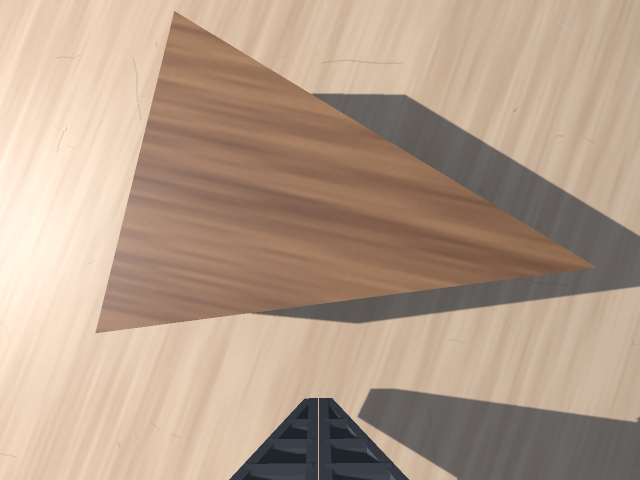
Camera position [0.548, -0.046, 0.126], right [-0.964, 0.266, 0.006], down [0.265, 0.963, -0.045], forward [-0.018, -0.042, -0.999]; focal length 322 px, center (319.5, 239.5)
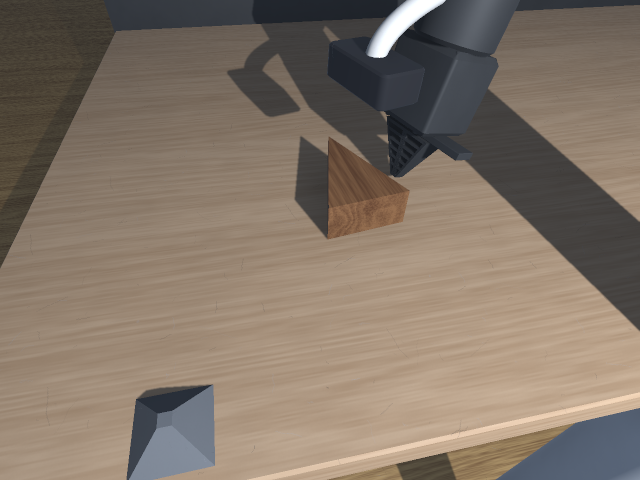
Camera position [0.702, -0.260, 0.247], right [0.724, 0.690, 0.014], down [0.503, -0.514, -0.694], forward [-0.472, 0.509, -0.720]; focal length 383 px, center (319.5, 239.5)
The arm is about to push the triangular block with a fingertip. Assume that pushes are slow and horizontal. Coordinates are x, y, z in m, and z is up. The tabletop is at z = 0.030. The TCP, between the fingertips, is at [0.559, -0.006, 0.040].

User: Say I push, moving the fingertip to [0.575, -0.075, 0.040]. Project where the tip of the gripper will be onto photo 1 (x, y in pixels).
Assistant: [193, 176]

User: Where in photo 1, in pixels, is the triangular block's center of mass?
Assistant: [294, 212]

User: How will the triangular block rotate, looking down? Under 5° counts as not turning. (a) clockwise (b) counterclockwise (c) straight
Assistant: a
